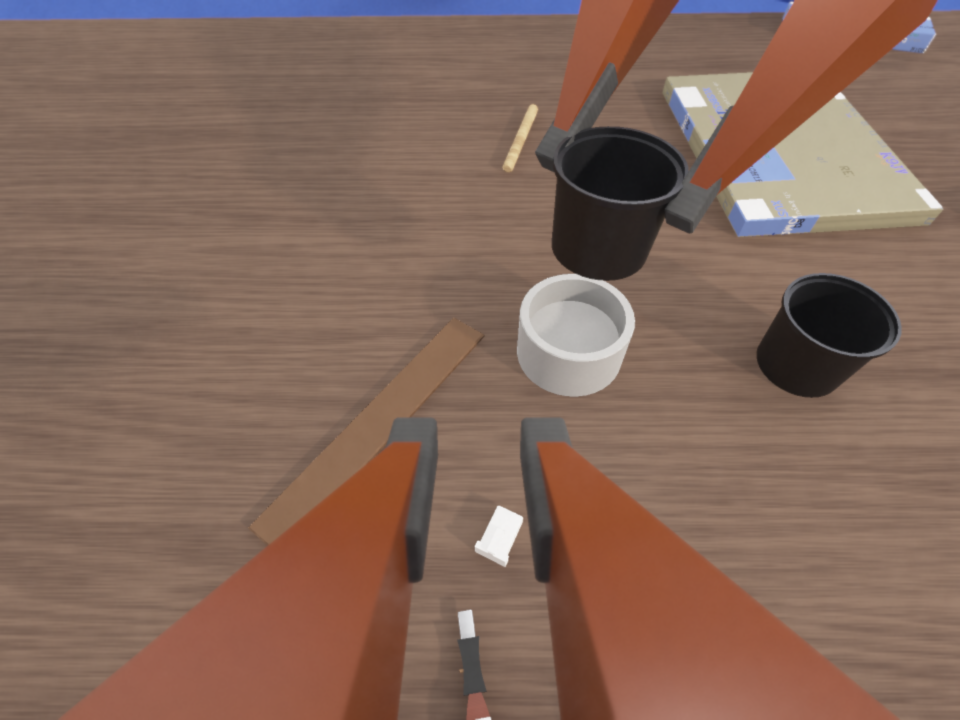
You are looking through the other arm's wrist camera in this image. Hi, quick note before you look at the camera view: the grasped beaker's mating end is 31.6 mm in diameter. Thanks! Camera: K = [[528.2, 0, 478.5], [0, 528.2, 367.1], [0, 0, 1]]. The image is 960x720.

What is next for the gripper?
Move the grasped beaker 2.2 mm left and 6.6 mm towards the camera. Then push it straight in.
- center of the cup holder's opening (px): (577, 314)
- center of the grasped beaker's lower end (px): (599, 247)
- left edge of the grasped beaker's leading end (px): (552, 238)
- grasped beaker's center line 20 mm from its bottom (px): (612, 195)
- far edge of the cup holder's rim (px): (584, 280)
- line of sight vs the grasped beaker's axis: 50°
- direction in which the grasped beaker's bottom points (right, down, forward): [-0.01, 0.59, 0.81]
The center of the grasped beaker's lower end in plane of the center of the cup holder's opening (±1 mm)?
no
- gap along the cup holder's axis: 27.5 mm
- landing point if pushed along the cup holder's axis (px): (586, 302)
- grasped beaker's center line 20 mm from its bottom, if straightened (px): (610, 196)
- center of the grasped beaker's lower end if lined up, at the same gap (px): (589, 259)
